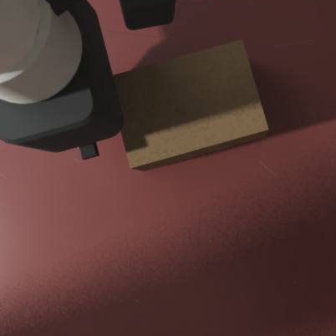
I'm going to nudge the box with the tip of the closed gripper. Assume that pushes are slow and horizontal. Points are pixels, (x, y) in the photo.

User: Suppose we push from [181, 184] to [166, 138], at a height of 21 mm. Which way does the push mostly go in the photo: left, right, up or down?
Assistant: up

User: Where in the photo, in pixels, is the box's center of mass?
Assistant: [190, 108]

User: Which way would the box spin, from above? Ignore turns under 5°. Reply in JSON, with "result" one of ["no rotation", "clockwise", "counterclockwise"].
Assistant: {"result": "clockwise"}
